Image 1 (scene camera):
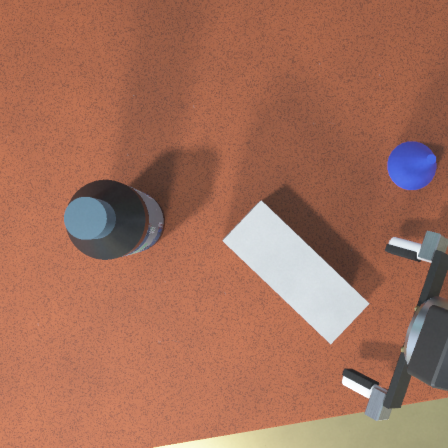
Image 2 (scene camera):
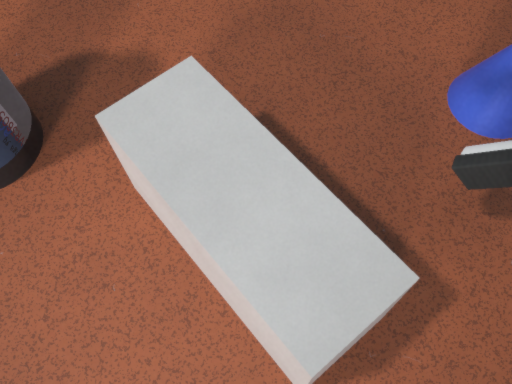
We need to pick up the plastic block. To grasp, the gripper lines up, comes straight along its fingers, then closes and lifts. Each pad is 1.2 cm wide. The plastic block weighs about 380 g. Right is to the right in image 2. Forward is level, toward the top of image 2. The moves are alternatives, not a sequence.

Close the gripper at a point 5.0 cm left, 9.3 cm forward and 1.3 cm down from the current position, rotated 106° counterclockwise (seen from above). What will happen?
It slips out as the fingers close.

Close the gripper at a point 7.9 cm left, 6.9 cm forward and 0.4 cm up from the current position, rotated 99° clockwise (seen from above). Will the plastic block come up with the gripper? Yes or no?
No

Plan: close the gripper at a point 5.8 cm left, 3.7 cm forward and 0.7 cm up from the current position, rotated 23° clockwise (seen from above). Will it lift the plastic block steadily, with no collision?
Yes.

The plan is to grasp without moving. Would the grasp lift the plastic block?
No

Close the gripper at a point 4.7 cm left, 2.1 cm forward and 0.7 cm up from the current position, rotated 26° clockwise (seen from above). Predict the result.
It's held firmly, and lifts cleanly.

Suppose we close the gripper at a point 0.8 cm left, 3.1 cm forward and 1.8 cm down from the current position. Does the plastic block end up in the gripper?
No.

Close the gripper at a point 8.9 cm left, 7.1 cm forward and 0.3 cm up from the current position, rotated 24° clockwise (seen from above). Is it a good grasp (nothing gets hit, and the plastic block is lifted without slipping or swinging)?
Yes.

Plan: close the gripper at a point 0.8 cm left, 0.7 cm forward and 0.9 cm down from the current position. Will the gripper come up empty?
Yes

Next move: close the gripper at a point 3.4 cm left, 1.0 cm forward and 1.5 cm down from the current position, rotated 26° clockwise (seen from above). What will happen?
It's held firmly, and lifts cleanly.

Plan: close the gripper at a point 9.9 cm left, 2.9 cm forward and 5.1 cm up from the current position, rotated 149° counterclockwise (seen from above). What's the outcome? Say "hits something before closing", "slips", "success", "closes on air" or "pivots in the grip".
closes on air

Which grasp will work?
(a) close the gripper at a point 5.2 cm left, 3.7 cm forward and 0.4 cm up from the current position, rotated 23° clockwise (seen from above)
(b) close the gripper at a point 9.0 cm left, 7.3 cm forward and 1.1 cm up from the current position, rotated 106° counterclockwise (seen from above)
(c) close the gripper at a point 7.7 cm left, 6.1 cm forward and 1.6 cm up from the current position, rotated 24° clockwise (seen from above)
(a)

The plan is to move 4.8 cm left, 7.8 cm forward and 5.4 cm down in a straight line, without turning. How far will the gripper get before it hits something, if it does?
About 3.6 cm
